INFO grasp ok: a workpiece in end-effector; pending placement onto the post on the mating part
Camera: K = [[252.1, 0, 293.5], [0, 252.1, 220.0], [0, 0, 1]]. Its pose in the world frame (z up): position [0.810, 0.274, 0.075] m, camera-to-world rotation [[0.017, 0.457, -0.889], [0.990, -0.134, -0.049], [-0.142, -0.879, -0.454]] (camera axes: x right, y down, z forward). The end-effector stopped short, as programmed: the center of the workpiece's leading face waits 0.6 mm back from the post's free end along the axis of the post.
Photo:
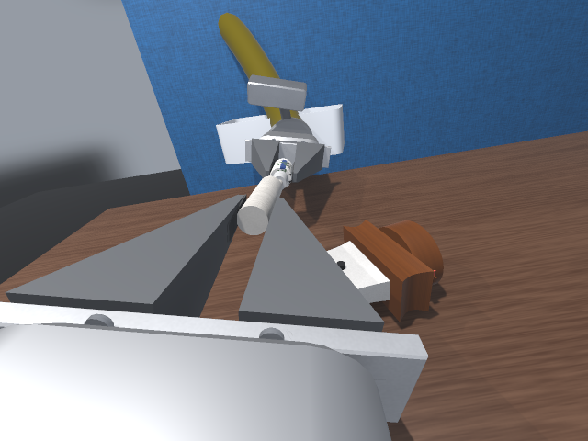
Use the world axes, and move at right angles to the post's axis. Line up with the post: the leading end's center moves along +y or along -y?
+y

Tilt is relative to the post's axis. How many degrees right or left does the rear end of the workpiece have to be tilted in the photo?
3° right.

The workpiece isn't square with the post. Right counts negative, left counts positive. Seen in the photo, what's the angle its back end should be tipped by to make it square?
-3°

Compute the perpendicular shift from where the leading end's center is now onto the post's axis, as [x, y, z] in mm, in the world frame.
[0.2, 4.8, -0.9]

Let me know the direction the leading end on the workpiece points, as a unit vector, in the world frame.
[-0.99, 0.09, -0.05]

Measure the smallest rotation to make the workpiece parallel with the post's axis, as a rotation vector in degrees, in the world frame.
[0, 0, 3]

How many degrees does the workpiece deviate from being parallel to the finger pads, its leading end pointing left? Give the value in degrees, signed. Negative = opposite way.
-3

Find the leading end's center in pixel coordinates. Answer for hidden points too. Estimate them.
(270, 187)

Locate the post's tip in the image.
(277, 187)

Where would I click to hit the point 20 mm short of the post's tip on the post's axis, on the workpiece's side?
(275, 197)

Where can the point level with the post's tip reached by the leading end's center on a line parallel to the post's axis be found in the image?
(270, 187)
